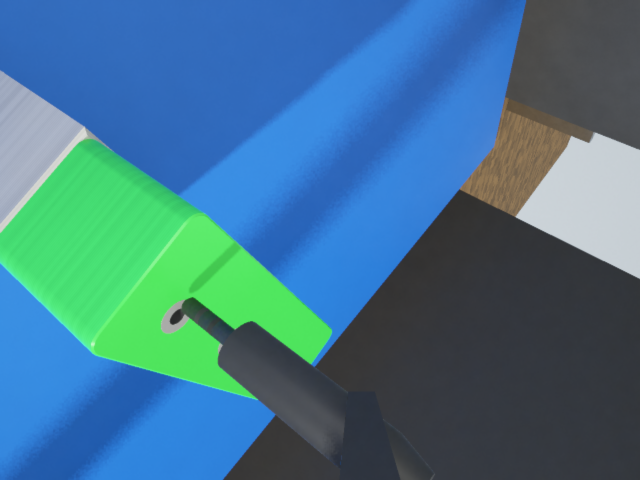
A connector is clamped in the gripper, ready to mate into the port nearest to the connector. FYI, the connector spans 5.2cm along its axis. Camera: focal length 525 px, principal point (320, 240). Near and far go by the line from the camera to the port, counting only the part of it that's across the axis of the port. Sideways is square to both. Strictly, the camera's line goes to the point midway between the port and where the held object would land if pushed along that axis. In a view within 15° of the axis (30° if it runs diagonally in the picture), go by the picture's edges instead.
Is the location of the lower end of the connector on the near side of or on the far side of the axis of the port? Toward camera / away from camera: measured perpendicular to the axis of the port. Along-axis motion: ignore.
Near side
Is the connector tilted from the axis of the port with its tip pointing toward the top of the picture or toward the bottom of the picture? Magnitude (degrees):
0°
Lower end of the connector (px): (186, 303)
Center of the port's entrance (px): (177, 316)
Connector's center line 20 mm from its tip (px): (262, 364)
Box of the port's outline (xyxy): [169, 308, 184, 324]
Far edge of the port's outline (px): (181, 319)
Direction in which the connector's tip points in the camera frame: [-0.77, -0.47, 0.44]
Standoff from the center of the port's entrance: 1.5 mm
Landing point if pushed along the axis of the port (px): (181, 299)
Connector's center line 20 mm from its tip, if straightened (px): (263, 364)
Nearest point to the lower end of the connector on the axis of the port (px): (182, 320)
